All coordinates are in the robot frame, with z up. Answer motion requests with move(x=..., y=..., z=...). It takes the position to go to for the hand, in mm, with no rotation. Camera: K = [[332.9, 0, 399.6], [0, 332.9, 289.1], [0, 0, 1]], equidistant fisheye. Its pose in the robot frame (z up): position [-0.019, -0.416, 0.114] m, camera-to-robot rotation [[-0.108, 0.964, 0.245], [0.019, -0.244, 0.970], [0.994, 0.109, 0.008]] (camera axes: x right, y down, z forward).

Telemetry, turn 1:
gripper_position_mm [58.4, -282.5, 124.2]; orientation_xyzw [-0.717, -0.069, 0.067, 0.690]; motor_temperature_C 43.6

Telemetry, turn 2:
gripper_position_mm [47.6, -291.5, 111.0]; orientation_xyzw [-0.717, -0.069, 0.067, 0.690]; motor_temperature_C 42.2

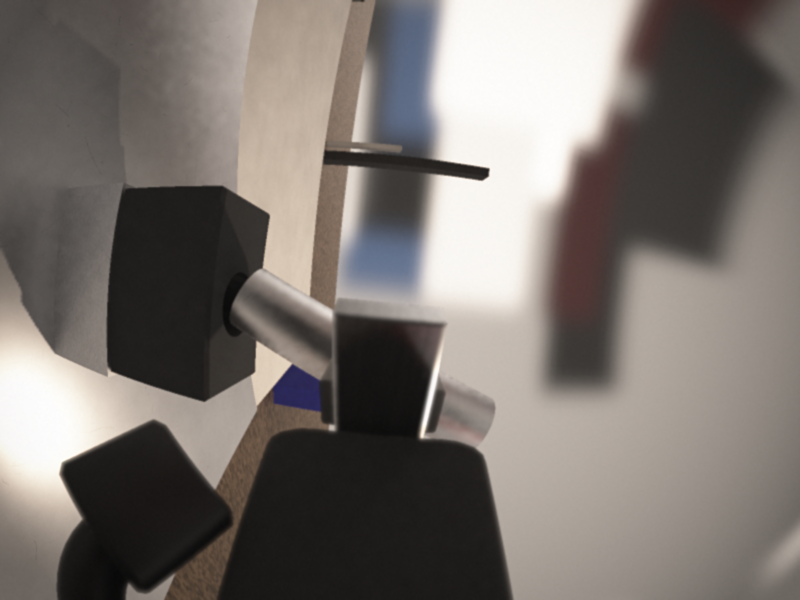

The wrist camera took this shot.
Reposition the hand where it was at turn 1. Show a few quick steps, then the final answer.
Now at [47.6, -291.5, 111.0]
Move by [10.8, 9.0, 13.2]
x: 47.6 + 10.8 = 58.4
y: -291.5 + 9.0 = -282.5
z: 111.0 + 13.2 = 124.2
Answer: move(x=58.4, y=-282.5, z=124.2)
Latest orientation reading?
[-0.717, -0.069, 0.067, 0.690]
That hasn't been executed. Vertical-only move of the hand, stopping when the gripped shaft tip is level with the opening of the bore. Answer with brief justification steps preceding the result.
Now at [47.6, -291.5, 111.0]
Move by [0.0, 0.0, -5.7]
x: 47.6 + 0.0 = 47.6
y: -291.5 + 0.0 = -291.5
z: 111.0 - 5.7 = 105.3
Answer: move(x=47.6, y=-291.5, z=105.3)
